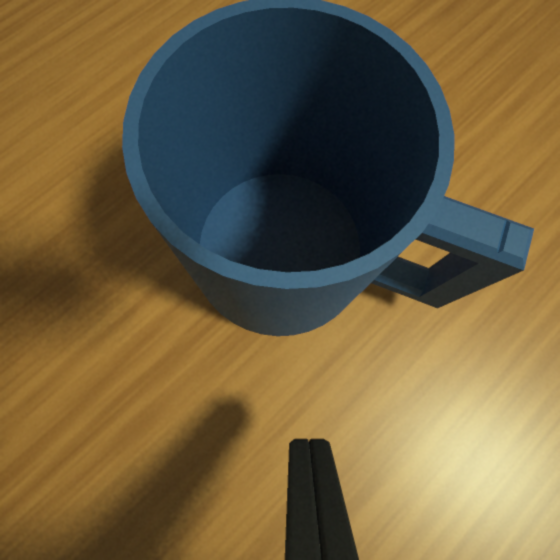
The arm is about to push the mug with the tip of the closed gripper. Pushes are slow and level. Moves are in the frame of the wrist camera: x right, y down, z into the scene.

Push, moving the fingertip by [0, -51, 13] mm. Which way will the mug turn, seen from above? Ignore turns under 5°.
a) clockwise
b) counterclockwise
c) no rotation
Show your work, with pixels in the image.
The push goes from [308, 448] to [304, 270].
In the image, it goes mostly up.
The center of mass is at [299, 221]. Projected to the push's height, it's at [300, 214].
The push's line passes through the center of mass.
Pushing up, through the center of mass, slides it with almost no turn.
Answer: c

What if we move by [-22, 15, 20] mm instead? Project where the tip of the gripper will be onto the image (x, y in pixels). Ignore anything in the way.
[238, 467]

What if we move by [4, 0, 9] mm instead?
[318, 436]

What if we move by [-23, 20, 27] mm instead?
[238, 471]

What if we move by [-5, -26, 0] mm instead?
[290, 357]
